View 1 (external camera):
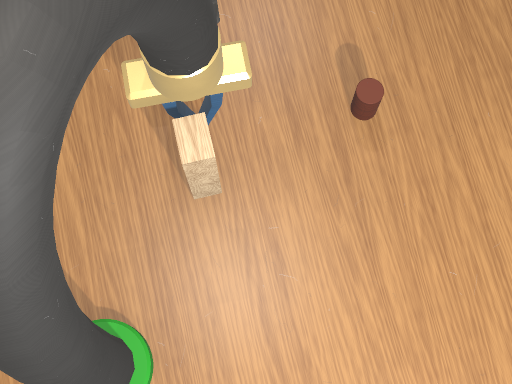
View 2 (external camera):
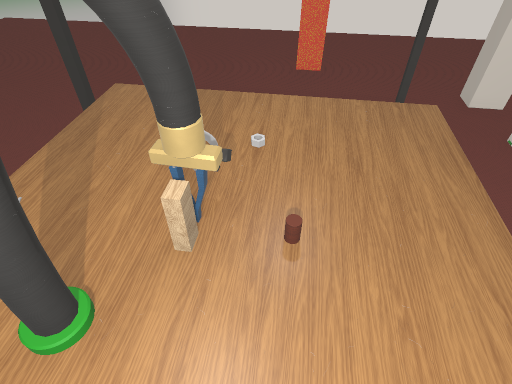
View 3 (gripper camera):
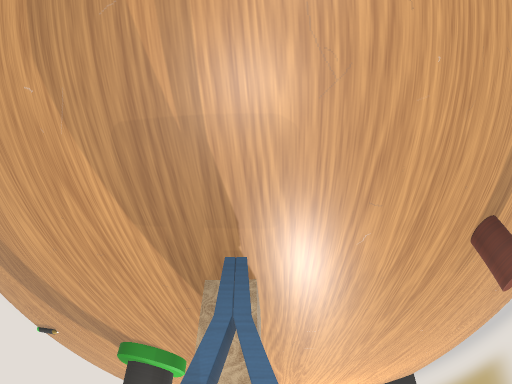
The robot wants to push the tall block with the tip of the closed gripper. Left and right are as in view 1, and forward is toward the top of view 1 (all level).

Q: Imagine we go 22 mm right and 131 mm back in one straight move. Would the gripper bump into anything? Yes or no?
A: Yes
